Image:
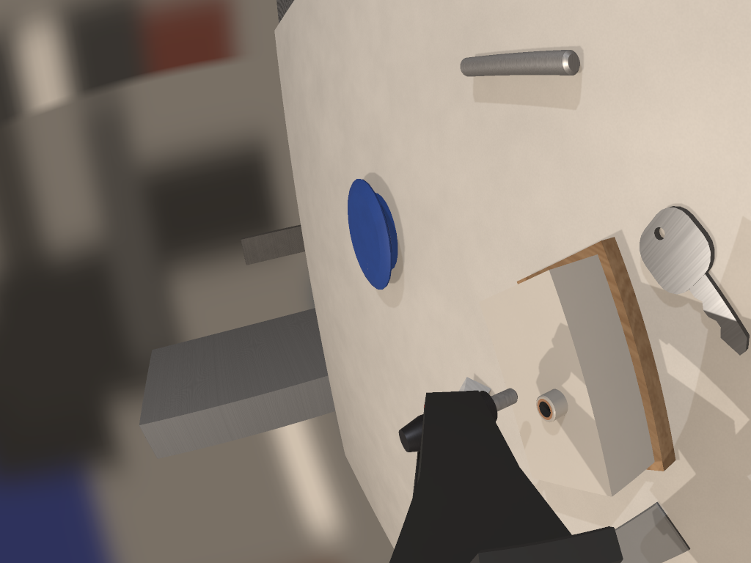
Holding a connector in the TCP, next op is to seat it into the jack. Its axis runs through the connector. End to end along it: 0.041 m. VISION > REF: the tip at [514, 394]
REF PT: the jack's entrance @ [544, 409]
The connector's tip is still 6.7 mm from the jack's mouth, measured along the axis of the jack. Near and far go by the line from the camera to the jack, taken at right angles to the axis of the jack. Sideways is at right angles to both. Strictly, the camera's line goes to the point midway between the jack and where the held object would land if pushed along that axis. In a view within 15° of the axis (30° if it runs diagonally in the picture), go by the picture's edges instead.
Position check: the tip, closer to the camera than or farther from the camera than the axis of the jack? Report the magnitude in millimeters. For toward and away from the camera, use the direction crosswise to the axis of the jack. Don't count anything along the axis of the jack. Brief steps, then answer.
Tip at [514, 394], jack at [544, 409]
Gap along the axis ≈ 6.7 mm
Pushed straight in, it lands at [529, 387]
Its miss has a component of 4.8 px farther from the camera
Scale that way ≈ 1.65 px/mm
Offset = 4.8 / 1.65 = 2.9 mm
Answer: farther, 2.9 mm
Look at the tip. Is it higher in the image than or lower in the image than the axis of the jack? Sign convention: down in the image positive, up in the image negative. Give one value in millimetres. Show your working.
Tip at [514, 394], jack at [544, 409]
Gap along the axis ≈ 6.7 mm
Pushed straight in, it lands at [529, 387]
Its miss has a component of 26.4 px up in the image
Scale that way ≈ 2.91 px/mm
Offset = 26.4 / 2.91 = 9.1 mm
Answer: -9.1
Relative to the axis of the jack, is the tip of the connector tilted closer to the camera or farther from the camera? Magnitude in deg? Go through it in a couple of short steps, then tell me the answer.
If it were straight, the connector would be seen about 59° from end-on
It's seen about 59° from end-on
Its tail end leans 59 - 59 = 0°
Answer: 0°
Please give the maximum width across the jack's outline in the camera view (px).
17 px
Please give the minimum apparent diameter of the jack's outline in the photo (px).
10 px
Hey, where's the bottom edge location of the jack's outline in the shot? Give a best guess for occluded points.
[548, 417]
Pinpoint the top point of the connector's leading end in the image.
[511, 389]
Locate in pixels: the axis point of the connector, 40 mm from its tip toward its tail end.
[405, 440]
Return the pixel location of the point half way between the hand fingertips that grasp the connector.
[446, 415]
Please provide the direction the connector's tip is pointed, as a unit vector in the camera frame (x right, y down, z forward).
[0.92, -0.24, 0.31]
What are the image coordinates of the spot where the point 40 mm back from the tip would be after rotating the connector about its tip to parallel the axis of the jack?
[405, 440]
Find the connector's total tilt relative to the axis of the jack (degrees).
0°
